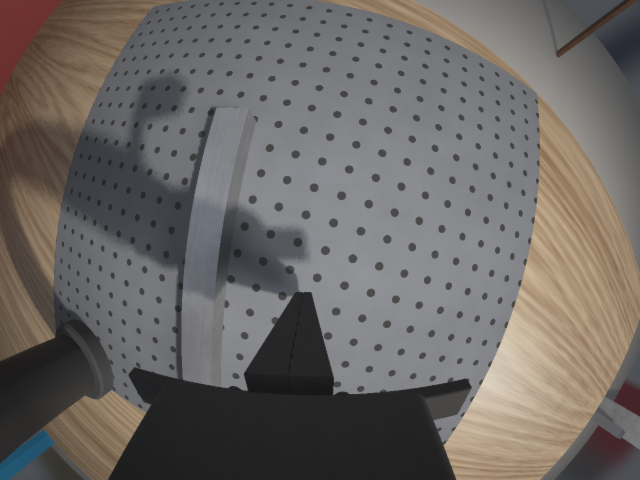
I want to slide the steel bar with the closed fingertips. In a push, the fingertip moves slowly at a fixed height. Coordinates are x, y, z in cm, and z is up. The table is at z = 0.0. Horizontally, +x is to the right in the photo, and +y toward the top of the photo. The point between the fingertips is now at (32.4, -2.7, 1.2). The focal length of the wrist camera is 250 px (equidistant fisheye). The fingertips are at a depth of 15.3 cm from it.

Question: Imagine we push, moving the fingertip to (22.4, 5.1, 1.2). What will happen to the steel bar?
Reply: It slides, and turns counterclockwise by about 25° (seen from above).
